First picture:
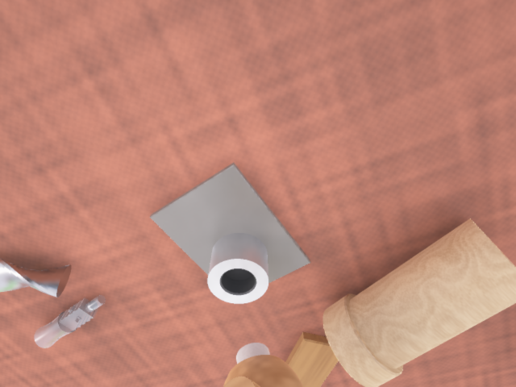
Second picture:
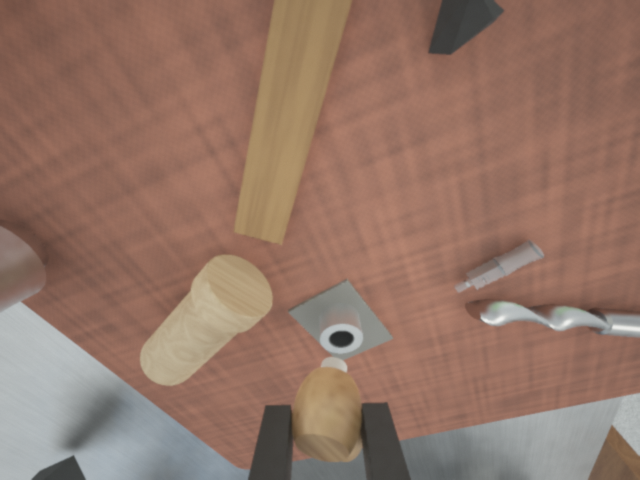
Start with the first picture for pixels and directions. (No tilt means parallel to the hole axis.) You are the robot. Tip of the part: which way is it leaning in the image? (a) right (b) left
b

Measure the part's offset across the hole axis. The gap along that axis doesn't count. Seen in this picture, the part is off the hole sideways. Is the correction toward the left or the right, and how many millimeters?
Toward the left, 5 mm

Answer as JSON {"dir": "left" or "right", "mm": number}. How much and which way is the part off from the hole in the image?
{"dir": "right", "mm": 5}

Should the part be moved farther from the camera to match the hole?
No

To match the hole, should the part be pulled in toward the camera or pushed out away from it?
Pulled in

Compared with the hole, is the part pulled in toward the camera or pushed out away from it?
Pushed out
